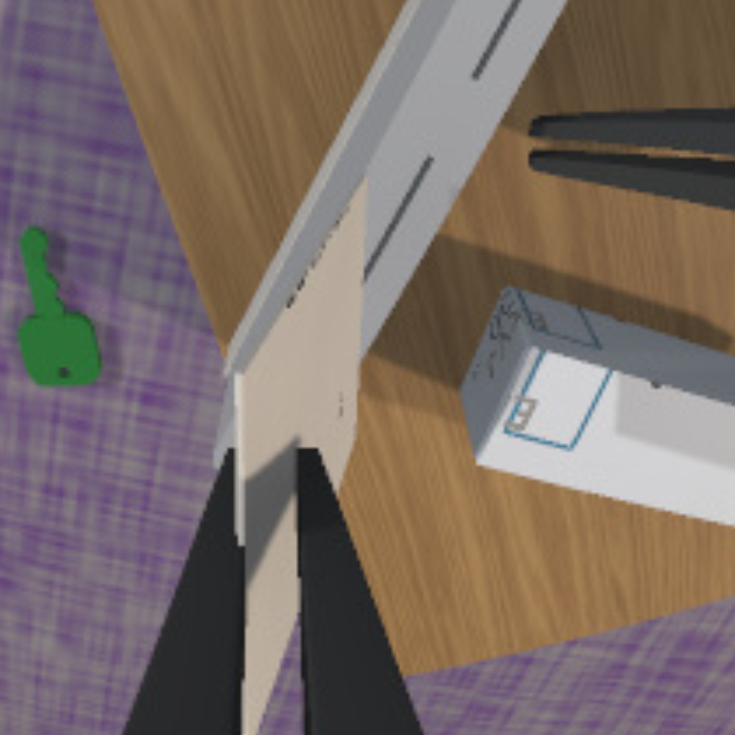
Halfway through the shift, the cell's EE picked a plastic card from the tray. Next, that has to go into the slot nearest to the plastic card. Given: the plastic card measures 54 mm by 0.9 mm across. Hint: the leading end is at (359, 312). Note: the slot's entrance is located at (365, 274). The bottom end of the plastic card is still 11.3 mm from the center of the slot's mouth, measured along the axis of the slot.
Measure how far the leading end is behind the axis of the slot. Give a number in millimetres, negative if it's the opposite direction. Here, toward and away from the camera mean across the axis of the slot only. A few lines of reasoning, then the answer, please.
Leading end at (359, 312), slot at (365, 274)
Gap along the axis ≈ 11.3 mm
Pushed straight in, it lands at (357, 287)
Its miss has a component of 12.6 px away from the viewer
Scale that way ≈ 4.56 px/mm
Offset = 12.6 / 4.56 = 2.8 mm
=> 2.8
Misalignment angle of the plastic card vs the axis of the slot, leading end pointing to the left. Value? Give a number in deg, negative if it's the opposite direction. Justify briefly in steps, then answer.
Leading end at (359, 312)
50 mm back along its center line: (307, 439)
If it were straight, that would be at (367, 465)
The difference has a component of 57.8 px to the left
At about 7.05 px/mm, that's 57.8 / 7.05 = 8.2 mm
Its tail end leans asin(8.2 / 50) = 9° that way, so its leading end points to the right
=> -9
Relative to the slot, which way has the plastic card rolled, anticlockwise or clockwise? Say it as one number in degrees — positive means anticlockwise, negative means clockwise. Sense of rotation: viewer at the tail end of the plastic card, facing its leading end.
25
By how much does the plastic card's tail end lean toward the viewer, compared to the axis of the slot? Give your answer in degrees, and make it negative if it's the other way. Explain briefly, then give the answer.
Leading end at (359, 312)
50 mm back along its center line: (307, 439)
If it were straight, that would be at (367, 465)
The difference has a component of 26.3 px toward the viewer
At about 5.79 px/mm, that's 26.3 / 5.79 = 4.5 mm
Its tail end leans asin(4.5 / 50) = 5° that way, so its leading end points away from the viewer
=> 5
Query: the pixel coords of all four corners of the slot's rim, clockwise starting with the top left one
(425, 159), (432, 162), (310, 378), (304, 375)
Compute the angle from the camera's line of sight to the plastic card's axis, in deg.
23
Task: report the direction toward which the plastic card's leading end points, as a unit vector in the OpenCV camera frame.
[0.23, -0.35, 0.91]
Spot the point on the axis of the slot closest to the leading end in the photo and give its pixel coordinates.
(367, 298)
